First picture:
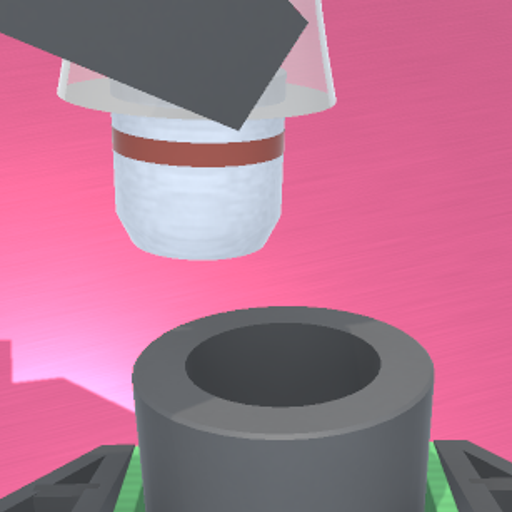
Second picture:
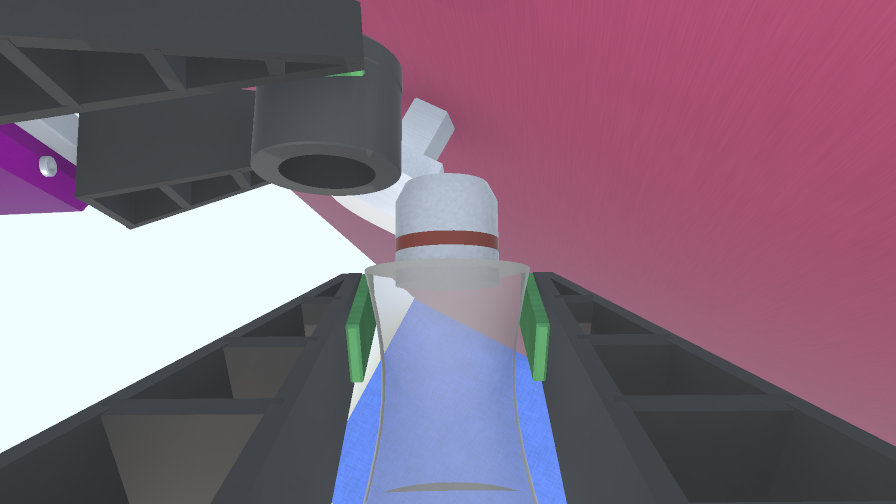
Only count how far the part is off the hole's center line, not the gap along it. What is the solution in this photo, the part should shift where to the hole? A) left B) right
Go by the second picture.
A
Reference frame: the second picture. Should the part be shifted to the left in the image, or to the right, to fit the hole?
It should be shifted to the left.
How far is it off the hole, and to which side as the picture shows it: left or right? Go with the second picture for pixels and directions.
25.5 mm to the right
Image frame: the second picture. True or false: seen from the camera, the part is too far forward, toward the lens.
True
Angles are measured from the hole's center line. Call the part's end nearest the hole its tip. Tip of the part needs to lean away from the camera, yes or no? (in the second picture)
Yes
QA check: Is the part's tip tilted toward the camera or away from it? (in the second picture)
The tip is tilted 3° toward the camera.
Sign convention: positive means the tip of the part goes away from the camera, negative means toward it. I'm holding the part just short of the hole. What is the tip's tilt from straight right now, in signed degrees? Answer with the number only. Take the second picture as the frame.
-3
